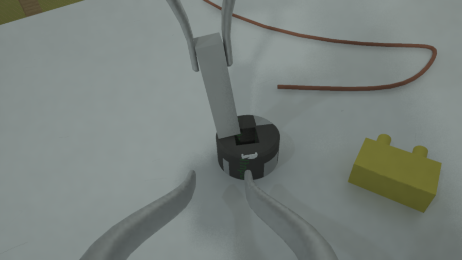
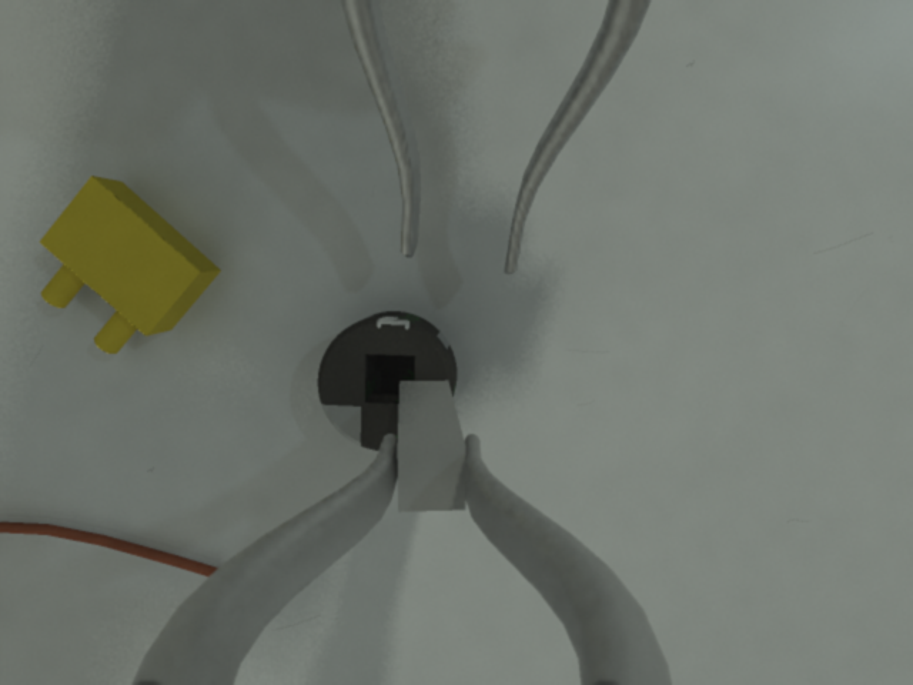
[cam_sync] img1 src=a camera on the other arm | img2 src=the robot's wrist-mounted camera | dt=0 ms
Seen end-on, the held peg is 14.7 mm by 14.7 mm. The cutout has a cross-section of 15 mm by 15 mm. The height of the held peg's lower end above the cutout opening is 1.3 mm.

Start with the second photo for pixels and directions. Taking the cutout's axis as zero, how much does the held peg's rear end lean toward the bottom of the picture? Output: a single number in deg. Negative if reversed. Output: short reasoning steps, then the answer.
Tip at [424, 404]
50 mm back along its center line: [429, 459]
If it were straight, that would be at [403, 450]
The difference has a component of 9.0 px toward the bottom of the picture
At about 4.15 px/mm, that's 9.0 / 4.15 = 2.2 mm
Its rear end leans asin(2.2 / 50) = 3° that way, so its tip points toward the top of the picture
Answer: 3
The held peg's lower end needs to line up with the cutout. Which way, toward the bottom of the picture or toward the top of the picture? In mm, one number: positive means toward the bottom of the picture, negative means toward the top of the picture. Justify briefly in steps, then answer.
Tip at [424, 404], cutout at [389, 379]
Gap along the axis ≈ 1.3 mm
Pushed straight in, it lands at [424, 403]
Its miss has a component of 23.7 px toward the bottom of the picture
Scale that way ≈ 3.21 px/mm
Offset = 23.7 / 3.21 = 7.4 mm
Answer: -7.4
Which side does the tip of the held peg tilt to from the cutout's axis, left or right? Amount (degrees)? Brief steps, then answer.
Tip at [424, 404]
50 mm back along its center line: [429, 459]
If it were straight, that would be at [403, 450]
The difference has a component of 26.3 px right
At about 4.25 px/mm, that's 26.3 / 4.25 = 6.2 mm
Its rear end leans asin(6.2 / 50) = 7° that way, so its tip points left
Answer: left, 7°
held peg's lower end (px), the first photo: [227, 129]
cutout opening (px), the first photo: [245, 135]
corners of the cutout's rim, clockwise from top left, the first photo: [233, 129], [255, 127], [259, 142], [236, 145]
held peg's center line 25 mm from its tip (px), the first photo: [220, 98]
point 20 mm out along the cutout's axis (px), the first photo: [245, 111]
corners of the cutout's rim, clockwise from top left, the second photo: [365, 354], [414, 356], [413, 404], [364, 402]
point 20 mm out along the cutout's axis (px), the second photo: [379, 392]
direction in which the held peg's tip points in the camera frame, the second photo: [-0.07, -0.17, 0.98]
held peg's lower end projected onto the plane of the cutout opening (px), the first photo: [227, 130]
